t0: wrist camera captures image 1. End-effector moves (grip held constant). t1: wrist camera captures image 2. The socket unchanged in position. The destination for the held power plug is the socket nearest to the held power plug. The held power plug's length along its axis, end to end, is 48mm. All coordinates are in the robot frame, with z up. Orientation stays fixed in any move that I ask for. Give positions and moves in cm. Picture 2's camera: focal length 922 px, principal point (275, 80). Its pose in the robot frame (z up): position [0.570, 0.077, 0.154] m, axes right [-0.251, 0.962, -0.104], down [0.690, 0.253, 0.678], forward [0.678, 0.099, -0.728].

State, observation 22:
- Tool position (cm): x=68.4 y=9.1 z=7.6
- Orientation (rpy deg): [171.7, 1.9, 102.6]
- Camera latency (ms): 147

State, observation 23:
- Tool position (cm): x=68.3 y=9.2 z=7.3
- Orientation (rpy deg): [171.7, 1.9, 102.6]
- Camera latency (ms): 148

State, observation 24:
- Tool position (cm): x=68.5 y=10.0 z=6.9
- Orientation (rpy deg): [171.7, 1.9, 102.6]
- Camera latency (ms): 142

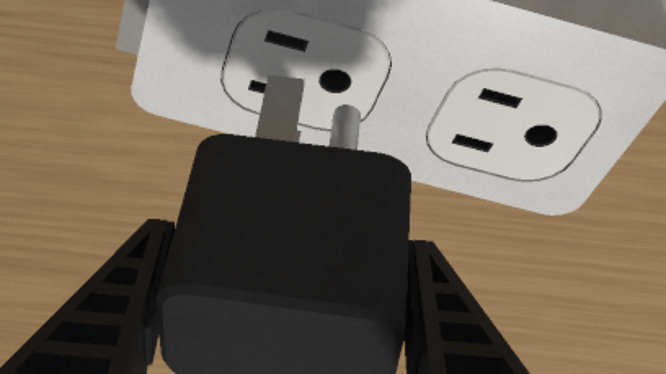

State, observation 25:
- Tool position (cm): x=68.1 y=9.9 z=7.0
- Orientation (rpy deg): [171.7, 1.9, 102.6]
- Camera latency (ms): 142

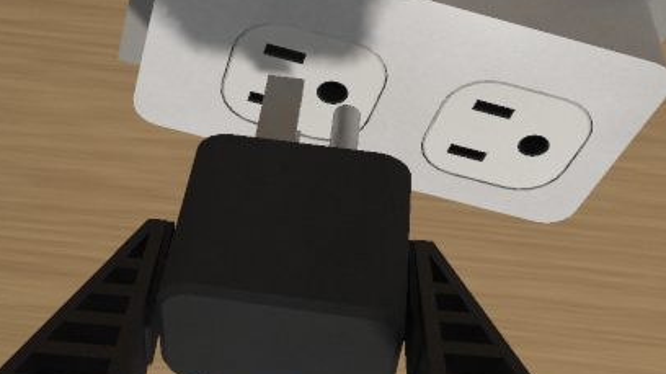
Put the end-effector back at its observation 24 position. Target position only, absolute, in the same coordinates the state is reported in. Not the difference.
x=68.5 y=10.0 z=6.9

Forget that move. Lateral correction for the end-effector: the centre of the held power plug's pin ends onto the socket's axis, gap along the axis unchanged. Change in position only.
x=0.5 y=-0.2 z=0.0
